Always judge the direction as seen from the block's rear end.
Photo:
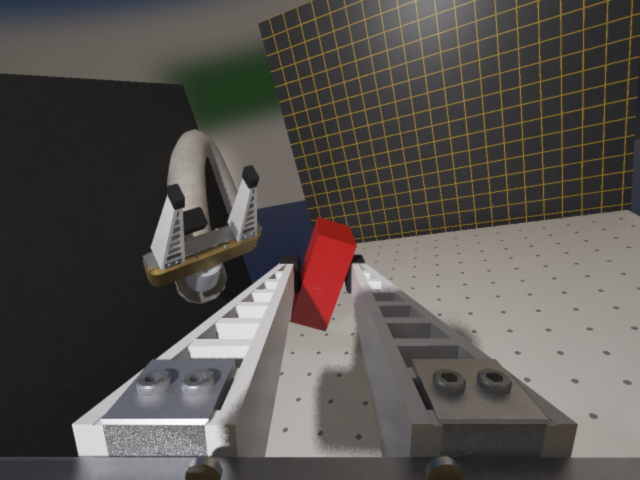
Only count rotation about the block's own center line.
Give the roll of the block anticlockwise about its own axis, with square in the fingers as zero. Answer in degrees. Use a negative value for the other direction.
-18
